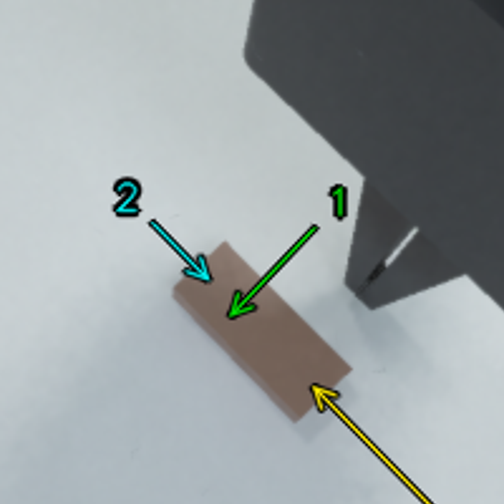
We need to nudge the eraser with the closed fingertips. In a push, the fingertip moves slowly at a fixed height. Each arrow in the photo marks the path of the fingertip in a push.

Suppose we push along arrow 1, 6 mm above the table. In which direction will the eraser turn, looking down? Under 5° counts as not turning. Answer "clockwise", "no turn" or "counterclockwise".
counterclockwise
